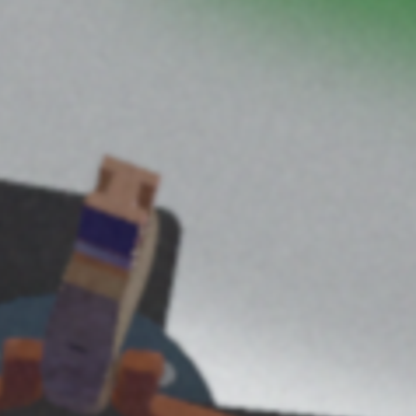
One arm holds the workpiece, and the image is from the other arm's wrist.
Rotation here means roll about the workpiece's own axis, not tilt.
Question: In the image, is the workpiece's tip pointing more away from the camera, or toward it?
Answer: toward

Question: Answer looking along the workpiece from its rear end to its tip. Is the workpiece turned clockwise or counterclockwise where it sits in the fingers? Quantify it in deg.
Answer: 15.8 degrees counterclockwise

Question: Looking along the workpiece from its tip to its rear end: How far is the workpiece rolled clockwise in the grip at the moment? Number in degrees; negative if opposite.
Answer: +15.8

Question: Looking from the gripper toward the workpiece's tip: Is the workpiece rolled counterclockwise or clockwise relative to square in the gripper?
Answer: counterclockwise

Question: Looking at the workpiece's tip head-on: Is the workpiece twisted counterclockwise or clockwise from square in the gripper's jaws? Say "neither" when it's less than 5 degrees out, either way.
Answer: clockwise
